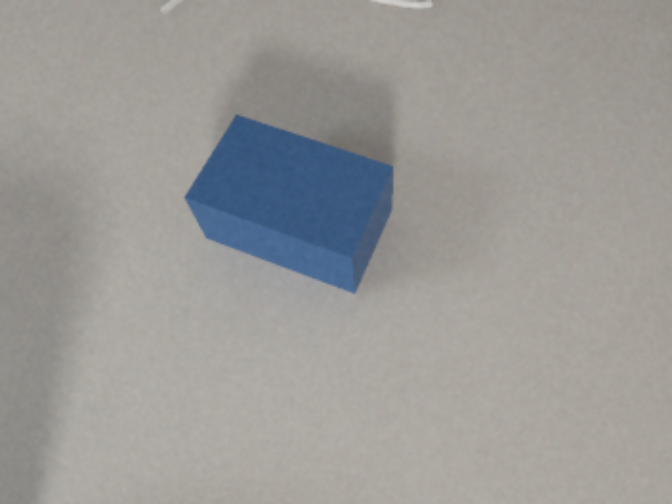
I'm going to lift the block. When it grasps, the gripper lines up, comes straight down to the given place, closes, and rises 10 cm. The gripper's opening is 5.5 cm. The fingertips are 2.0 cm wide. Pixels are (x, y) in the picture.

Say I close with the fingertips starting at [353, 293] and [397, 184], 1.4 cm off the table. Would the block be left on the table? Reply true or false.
false
